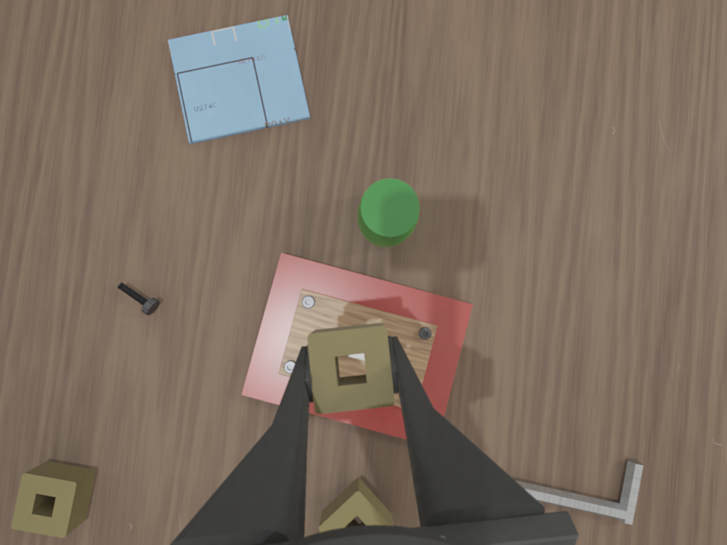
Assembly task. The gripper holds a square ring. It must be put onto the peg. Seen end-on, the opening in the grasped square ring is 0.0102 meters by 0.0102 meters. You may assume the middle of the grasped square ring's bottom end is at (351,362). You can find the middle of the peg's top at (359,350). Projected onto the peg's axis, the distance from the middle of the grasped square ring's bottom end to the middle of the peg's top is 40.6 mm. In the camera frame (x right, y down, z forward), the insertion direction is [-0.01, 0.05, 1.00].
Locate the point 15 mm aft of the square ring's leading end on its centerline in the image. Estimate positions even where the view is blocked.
(350,369)

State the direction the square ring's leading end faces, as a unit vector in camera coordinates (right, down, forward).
[0.00, 0.04, 1.00]

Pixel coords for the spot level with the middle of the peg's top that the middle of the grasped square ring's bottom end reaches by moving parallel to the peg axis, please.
(353,348)

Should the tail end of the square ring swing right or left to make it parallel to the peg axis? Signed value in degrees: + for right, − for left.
0

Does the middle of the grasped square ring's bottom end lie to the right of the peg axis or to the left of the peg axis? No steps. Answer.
left

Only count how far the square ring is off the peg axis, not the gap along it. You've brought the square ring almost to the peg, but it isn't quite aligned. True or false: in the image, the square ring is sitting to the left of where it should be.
True

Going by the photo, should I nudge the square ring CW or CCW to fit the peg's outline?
Nudge it 21° CW.

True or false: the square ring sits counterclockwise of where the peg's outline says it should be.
True.
